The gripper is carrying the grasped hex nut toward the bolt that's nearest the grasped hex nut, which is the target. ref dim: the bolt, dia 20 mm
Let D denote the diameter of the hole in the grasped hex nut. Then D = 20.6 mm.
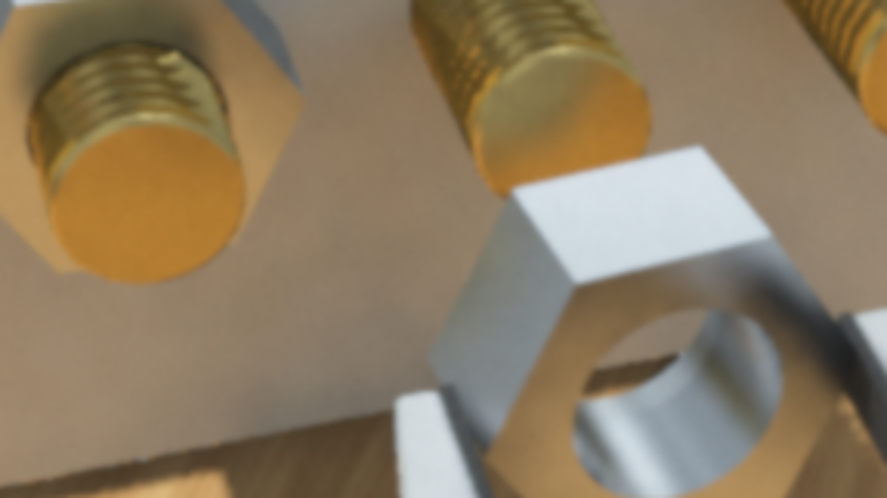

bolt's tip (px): (565, 134)
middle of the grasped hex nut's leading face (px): (611, 309)
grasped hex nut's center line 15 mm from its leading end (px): (671, 393)
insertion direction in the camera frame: [-0.35, -0.47, 0.81]
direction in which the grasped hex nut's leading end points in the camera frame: [-0.44, -0.47, 0.77]
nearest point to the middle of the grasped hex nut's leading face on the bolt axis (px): (644, 281)
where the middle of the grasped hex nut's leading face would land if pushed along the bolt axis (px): (535, 160)
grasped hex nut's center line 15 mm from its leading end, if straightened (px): (656, 395)
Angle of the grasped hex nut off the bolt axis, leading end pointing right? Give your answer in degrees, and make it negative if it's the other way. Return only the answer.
-5
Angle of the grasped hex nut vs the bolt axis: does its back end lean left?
no
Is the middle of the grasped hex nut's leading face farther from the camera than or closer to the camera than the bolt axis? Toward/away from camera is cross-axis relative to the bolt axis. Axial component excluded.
farther
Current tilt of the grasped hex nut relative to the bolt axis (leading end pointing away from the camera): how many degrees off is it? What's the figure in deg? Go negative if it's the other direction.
-3
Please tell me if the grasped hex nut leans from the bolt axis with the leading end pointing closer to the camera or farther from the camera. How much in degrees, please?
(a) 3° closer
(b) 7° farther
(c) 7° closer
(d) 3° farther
a
